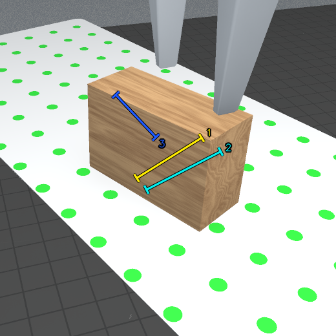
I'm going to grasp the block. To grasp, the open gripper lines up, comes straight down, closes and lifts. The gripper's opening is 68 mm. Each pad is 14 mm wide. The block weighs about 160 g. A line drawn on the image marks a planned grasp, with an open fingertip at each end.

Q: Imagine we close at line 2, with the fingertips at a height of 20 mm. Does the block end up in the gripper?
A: Yes
